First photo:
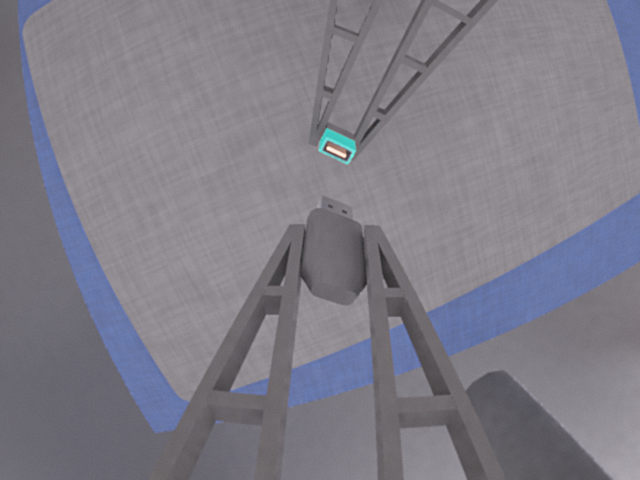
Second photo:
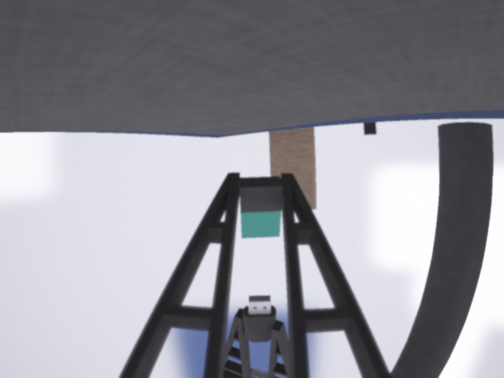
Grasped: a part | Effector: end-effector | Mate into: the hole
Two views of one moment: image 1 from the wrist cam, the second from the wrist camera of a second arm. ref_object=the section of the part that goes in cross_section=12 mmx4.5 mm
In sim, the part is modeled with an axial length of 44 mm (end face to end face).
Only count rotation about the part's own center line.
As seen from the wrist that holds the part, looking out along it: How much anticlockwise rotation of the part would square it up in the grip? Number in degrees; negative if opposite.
+24.0

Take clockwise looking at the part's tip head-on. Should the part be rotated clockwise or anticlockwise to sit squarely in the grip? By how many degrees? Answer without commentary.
24.0 degrees clockwise

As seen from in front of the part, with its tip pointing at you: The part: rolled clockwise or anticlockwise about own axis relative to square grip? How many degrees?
24.0 degrees anticlockwise

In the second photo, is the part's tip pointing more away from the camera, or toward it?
Toward

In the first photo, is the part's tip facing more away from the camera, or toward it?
Away
